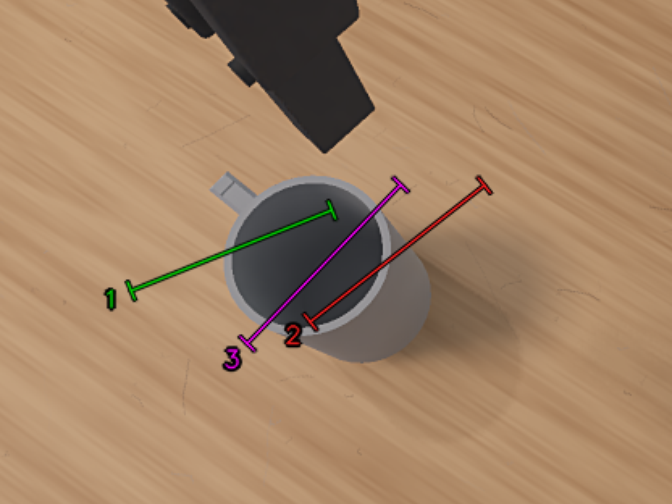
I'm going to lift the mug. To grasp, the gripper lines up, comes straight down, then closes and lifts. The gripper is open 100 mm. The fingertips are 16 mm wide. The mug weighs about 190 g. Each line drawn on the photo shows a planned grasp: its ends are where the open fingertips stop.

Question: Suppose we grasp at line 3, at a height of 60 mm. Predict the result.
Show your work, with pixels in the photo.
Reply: Open fingertips: (247, 343) and (400, 184)
Way in: clear.
The fingers overlap it by 25 mm from their tips.
Width at the pads: 70 mm
Once gripped, the pads press on it head-on.
Weight: about 190 g
Center of mass: (334, 273), 4 mm horizontally from the middle of where it's gripped
The pads can hold that.
Answer: It's held firmly, and lifts cleanly.
